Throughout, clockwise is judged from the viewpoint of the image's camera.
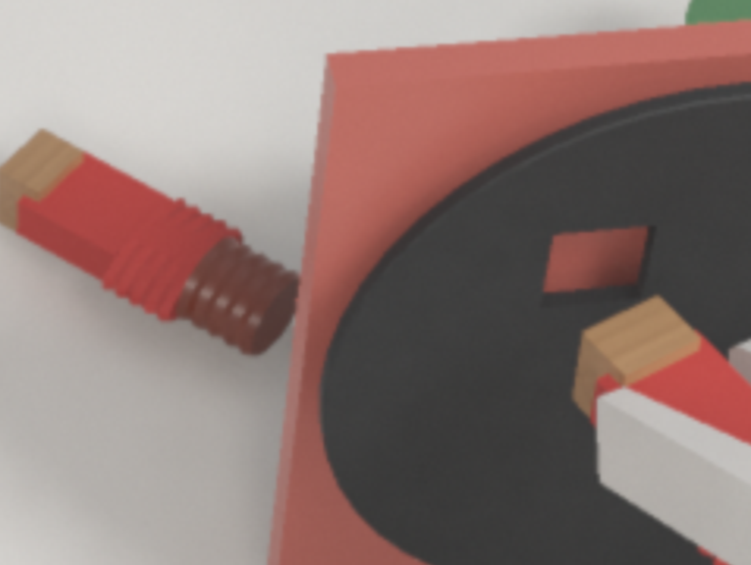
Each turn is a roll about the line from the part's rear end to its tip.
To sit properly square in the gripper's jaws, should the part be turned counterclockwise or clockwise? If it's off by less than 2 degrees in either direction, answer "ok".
Clockwise

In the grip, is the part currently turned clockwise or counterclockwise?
Counterclockwise
